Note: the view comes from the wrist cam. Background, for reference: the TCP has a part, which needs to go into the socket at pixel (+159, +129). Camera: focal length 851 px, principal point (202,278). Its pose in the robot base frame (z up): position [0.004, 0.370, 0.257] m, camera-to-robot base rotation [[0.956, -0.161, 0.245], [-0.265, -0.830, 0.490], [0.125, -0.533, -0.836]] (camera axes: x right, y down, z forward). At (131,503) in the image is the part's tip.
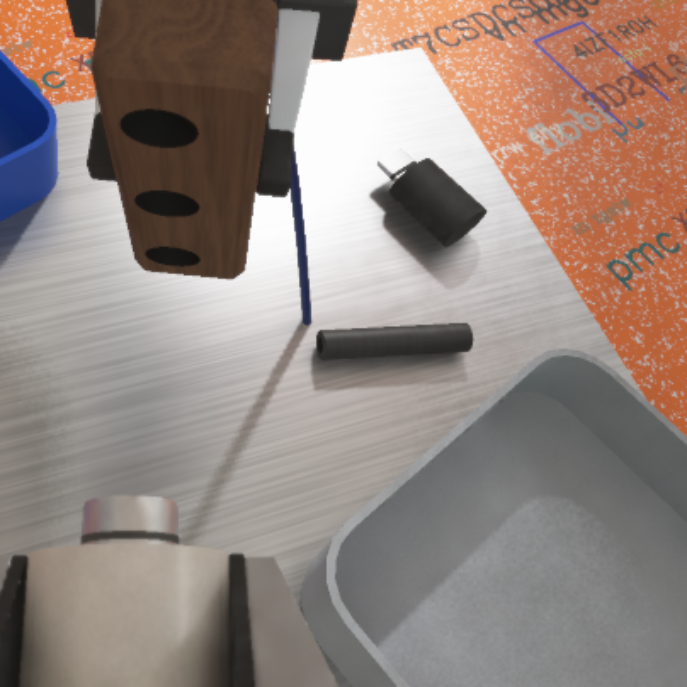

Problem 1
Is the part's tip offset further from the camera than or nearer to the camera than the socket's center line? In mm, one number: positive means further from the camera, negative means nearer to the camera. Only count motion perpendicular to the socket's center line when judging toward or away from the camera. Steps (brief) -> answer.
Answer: Tip at (131,503), socket at (159,129)
Gap along the axis ≈ 62.9 mm
Pushed straight in, it lands at (183,96)
Its miss has a component of 36.1 px nearer to the camera
Scale that way ≈ 2.98 px/mm
Offset = 36.1 / 2.98 = 12.1 mm
Answer: -12.1
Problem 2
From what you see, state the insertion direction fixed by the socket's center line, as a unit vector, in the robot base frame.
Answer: [0.33, 0.91, 0.25]
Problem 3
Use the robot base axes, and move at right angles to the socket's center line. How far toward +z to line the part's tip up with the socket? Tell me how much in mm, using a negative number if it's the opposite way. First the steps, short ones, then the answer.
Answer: Move to the right ≈ -3.3 mm, along [0.94, -0.34, 0.00]
Move further from the camera ≈ 12.1 mm, along [0.09, 0.24, -0.97]
z: -3.3 × 0.0 + 12.1 × -0.97 = -11.7 mm
Answer: -11.7
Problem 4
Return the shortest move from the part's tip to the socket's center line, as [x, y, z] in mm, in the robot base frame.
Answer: [-2.0, 4.0, -11.7]
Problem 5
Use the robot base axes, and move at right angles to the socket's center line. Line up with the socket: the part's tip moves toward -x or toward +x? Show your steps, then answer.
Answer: Move to the right ≈ -3.3 mm, along [0.94, -0.34, 0.00]
Move further from the camera ≈ 12.1 mm, along [0.09, 0.24, -0.97]
x: -3.3 × 0.94 + 12.1 × 0.09 = -2.0 mm
Answer: -x
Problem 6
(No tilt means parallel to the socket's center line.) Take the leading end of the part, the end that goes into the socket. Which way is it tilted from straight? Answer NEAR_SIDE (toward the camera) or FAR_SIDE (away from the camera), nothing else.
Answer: FAR_SIDE
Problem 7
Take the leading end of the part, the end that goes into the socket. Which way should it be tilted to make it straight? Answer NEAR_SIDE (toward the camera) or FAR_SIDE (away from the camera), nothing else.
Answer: NEAR_SIDE
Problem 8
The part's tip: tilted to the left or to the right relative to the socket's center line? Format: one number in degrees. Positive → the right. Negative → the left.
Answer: -6
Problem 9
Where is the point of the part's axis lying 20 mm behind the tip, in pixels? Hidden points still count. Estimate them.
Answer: (126,665)
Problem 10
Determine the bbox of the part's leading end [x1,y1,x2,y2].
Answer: [85, 495, 176, 510]
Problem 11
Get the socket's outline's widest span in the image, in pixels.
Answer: 79 px
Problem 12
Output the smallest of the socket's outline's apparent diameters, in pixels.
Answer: 37 px
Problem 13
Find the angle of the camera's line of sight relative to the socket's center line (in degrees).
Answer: 62 deg
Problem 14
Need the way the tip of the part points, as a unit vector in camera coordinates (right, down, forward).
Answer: [-0.01, -0.91, 0.41]
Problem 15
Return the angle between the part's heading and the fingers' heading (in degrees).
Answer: 48 deg
